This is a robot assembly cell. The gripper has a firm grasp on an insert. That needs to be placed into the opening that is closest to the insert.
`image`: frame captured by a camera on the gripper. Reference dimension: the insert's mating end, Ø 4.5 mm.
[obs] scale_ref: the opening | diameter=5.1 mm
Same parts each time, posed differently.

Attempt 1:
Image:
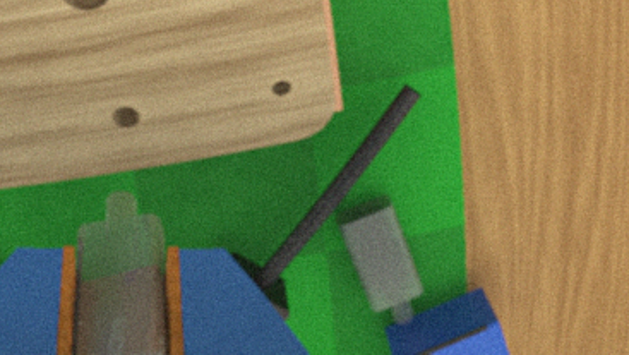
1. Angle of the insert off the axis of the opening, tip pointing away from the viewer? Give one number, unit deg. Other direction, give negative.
2.1
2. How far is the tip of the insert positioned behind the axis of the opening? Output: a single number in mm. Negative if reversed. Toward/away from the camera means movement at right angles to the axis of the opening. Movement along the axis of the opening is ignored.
-5

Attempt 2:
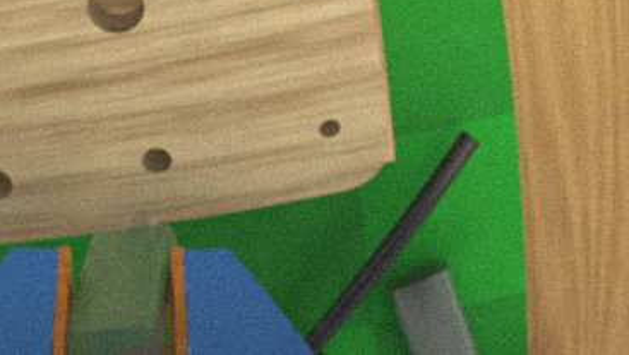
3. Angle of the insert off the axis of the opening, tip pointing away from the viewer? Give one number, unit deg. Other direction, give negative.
8.0
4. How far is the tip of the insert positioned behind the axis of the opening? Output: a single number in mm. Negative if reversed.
4

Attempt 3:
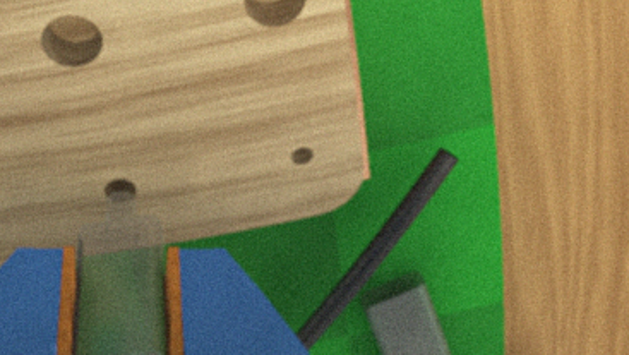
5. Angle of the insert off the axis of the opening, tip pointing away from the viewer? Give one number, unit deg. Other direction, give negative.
-1.8
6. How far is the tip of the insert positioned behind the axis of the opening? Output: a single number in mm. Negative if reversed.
0

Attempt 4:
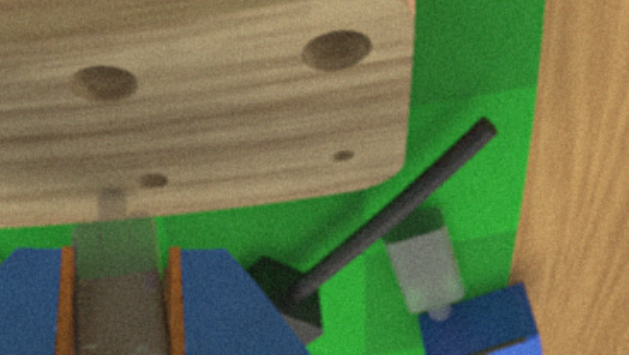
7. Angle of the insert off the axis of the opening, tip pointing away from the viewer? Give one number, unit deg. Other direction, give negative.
18.9
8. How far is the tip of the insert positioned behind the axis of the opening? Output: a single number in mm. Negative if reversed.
4

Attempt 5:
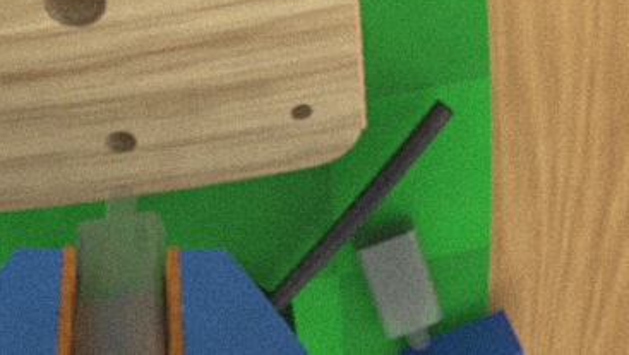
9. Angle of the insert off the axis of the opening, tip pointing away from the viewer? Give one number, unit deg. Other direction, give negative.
0.0
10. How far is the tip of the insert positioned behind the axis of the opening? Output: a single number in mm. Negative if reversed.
3

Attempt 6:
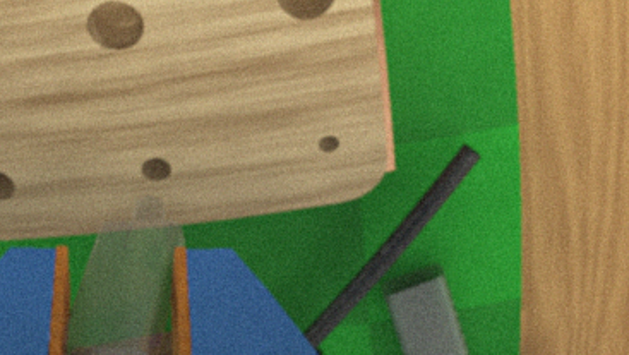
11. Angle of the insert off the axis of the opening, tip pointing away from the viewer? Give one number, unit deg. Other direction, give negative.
1.2
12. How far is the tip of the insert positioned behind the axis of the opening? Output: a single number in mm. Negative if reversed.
-2

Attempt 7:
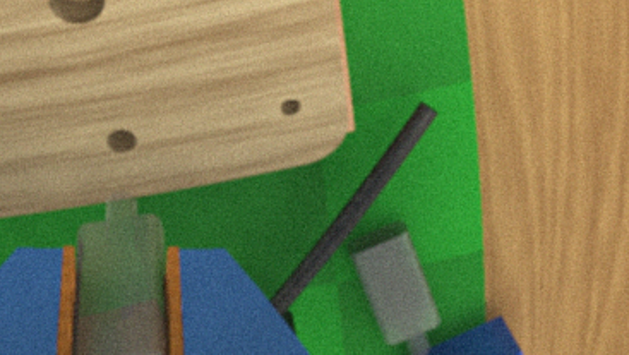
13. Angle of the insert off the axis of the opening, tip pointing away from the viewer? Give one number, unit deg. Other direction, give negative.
0.0
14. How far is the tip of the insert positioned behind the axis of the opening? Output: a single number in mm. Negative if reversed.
0
